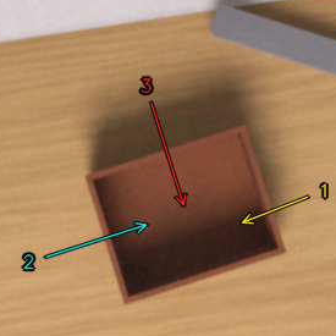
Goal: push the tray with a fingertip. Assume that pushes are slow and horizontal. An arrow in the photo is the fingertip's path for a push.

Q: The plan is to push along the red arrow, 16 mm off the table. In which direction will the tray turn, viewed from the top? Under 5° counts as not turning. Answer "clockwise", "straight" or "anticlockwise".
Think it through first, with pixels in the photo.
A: The push goes from (151, 102) to (183, 205).
In the photo, it goes mostly down.
The center of mass is at (184, 211).
The push's line passes through the center of mass.
Pushing down, through the center of mass, slides it with almost no turn.
Answer: straight
